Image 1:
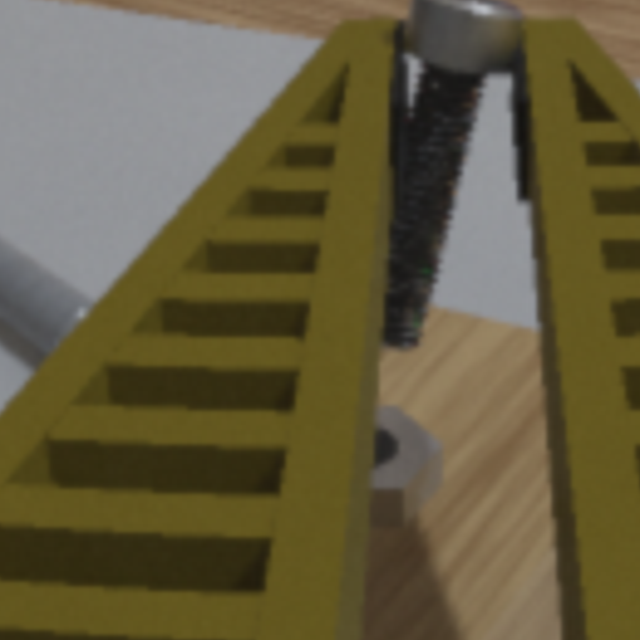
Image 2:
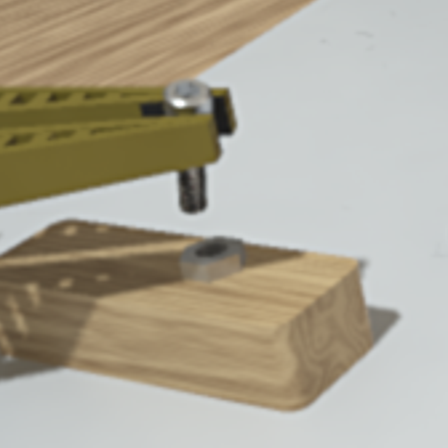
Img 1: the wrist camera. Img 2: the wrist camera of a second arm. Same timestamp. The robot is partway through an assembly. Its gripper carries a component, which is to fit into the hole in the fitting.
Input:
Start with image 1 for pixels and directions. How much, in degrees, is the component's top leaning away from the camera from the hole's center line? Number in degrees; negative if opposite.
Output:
13
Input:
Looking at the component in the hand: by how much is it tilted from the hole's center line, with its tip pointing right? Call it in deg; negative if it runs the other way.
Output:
-15
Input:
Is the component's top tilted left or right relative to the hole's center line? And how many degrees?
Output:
15 degrees right
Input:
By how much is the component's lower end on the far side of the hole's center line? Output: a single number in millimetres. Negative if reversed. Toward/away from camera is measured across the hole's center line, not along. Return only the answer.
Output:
-0.8
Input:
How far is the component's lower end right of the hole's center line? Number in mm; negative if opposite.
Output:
2.6
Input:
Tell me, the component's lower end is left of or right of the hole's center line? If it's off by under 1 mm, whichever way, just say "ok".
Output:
Right
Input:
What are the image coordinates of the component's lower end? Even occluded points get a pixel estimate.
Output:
(386, 338)
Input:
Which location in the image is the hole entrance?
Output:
(358, 446)
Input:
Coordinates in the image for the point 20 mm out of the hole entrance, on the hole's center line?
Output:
(351, 252)
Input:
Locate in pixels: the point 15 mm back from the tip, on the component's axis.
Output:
(427, 172)
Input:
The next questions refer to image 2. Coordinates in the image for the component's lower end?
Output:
(193, 206)
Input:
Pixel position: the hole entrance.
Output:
(211, 250)
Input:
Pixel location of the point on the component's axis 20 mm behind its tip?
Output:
(189, 131)
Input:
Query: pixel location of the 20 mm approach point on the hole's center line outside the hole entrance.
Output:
(190, 166)
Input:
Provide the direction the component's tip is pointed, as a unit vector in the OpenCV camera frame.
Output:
[-0.13, 0.76, 0.63]
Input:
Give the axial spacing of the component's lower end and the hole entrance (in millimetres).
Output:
11.9
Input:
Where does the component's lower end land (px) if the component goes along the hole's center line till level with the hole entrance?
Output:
(205, 255)
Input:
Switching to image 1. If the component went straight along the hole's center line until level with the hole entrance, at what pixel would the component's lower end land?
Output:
(388, 451)
